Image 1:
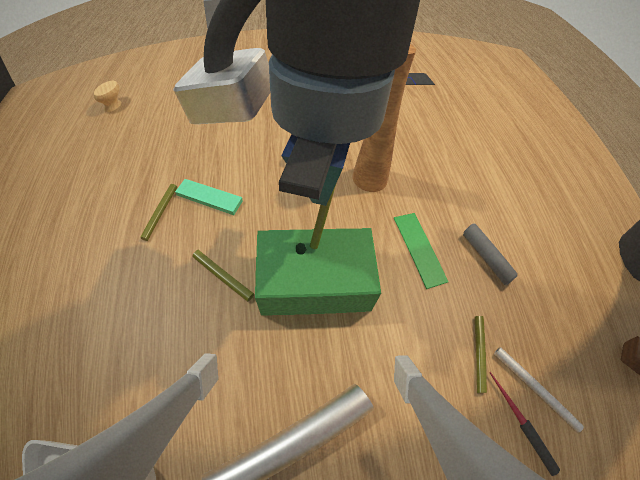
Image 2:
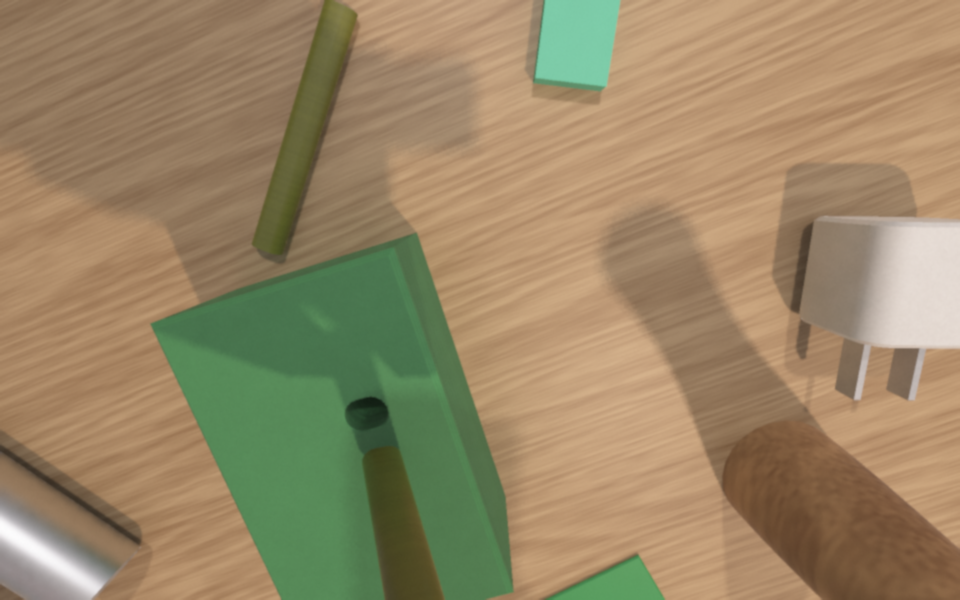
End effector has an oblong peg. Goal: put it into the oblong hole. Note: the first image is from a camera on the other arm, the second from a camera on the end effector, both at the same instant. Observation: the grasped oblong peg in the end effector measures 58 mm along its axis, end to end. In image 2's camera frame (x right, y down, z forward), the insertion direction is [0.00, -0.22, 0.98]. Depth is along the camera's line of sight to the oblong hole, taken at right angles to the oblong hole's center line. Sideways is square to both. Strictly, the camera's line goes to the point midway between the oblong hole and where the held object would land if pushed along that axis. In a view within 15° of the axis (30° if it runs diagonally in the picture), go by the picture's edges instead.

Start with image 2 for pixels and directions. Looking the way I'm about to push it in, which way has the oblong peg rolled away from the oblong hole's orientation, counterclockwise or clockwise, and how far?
Clockwise, 17°.
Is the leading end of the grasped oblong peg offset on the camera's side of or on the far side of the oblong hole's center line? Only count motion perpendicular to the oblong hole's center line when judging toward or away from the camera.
Far side
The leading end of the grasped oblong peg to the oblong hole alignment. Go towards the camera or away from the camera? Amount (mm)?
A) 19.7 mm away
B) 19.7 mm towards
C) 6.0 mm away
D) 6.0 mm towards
D
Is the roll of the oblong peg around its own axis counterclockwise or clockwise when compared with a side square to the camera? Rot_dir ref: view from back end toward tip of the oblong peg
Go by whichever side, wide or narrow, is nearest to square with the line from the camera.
Clockwise
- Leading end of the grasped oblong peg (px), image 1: (314, 245)
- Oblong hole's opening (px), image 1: (300, 248)
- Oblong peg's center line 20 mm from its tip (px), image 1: (320, 221)
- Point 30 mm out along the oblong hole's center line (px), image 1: (300, 222)
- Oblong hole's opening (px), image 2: (366, 414)
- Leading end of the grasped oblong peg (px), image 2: (381, 459)
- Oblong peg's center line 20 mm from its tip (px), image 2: (399, 536)
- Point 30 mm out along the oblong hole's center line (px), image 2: (313, 516)
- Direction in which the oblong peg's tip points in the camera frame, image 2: [-0.32, -0.29, 0.90]
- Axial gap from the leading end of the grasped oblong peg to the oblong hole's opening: 2.8 mm
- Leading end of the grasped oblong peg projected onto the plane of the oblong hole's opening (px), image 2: (384, 451)
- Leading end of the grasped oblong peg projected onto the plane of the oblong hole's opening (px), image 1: (314, 247)
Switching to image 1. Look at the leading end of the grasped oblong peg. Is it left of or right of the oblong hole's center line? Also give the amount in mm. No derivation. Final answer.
8.5 mm right
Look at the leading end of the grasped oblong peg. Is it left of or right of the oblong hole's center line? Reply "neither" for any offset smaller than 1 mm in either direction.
Right
